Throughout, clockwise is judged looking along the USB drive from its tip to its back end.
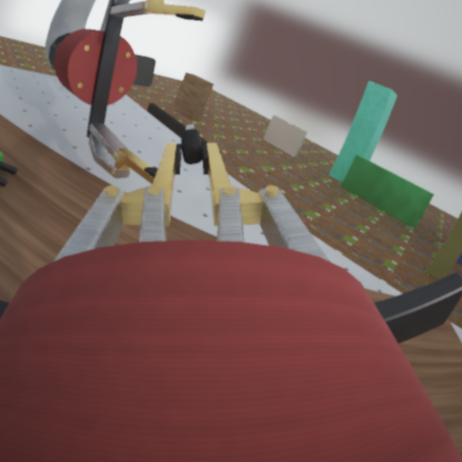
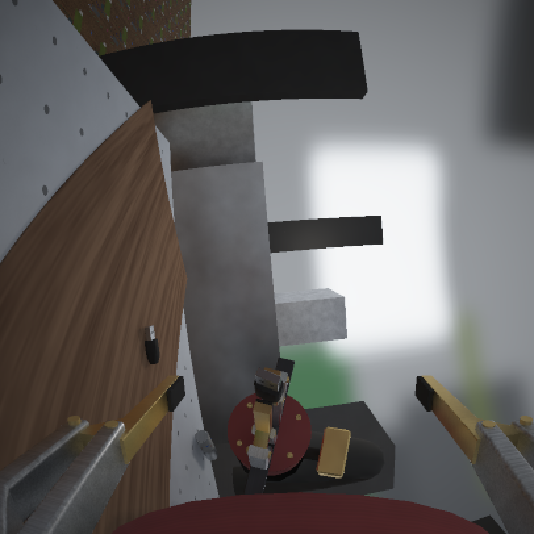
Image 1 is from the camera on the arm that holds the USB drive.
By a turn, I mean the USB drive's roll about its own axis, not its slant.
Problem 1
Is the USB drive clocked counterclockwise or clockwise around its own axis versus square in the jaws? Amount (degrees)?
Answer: Clockwise, 10 degrees
